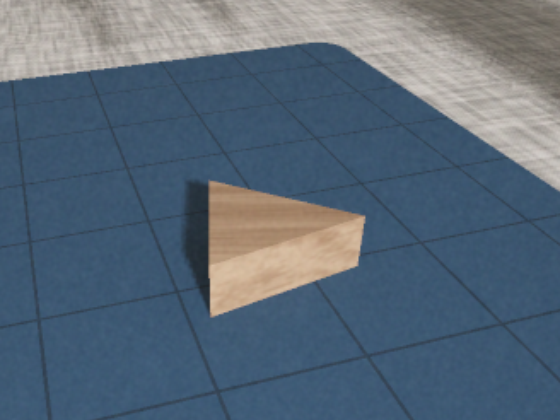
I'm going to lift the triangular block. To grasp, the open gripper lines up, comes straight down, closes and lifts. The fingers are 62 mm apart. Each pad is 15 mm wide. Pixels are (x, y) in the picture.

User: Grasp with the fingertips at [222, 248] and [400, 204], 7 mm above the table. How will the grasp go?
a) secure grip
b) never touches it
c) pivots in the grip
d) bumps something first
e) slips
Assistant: d
